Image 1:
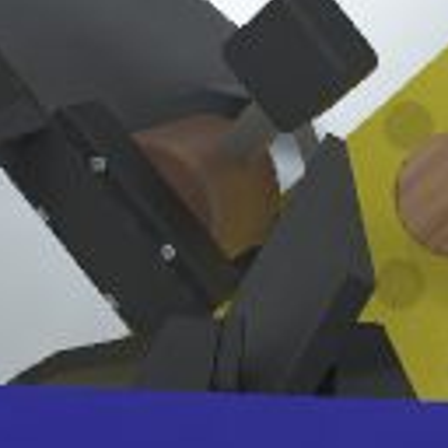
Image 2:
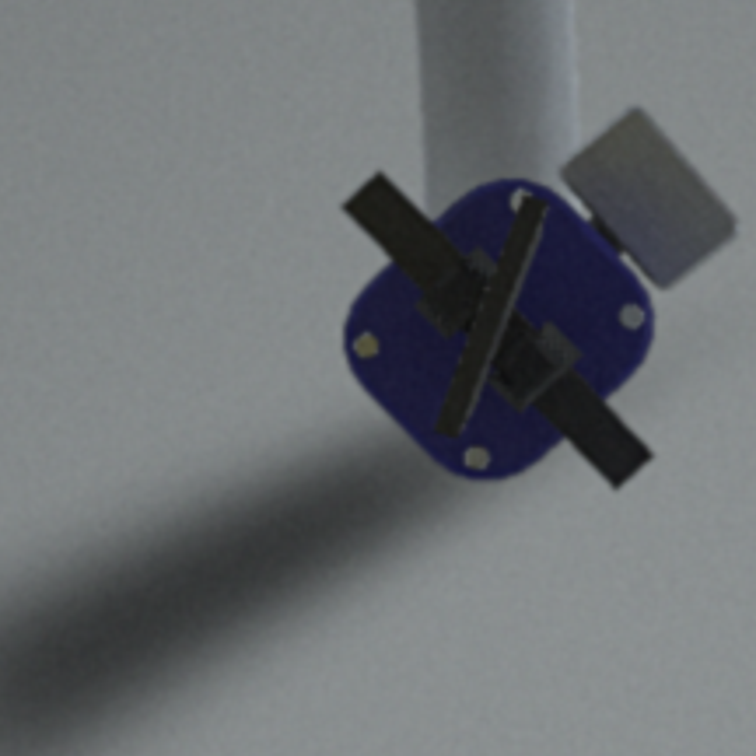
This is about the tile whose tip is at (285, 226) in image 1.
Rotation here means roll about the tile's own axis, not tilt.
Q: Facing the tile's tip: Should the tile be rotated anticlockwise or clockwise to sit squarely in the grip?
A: clockwise
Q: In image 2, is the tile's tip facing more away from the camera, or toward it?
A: toward
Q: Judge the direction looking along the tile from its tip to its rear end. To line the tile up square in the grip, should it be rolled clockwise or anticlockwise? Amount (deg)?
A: clockwise, 26.8°
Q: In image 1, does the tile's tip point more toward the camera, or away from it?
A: away
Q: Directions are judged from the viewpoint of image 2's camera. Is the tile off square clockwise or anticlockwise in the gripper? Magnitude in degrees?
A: anticlockwise, 26.8°
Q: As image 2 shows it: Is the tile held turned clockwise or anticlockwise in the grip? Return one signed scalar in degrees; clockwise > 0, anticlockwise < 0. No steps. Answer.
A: -26.8
